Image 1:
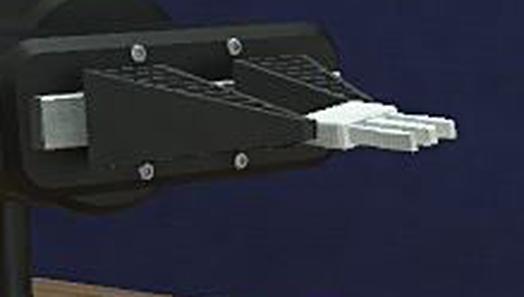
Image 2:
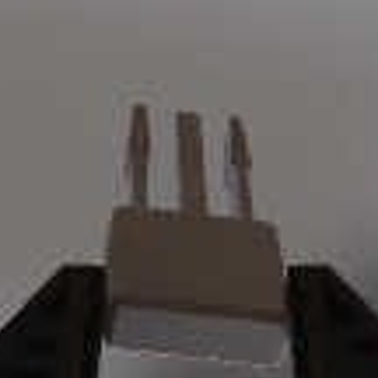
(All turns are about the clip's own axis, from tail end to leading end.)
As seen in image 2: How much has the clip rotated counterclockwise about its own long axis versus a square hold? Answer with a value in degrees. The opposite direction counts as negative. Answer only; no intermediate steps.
-9.5

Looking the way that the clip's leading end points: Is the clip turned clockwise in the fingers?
Yes

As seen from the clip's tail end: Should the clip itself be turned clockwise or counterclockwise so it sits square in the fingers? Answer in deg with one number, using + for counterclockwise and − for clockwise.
9.5
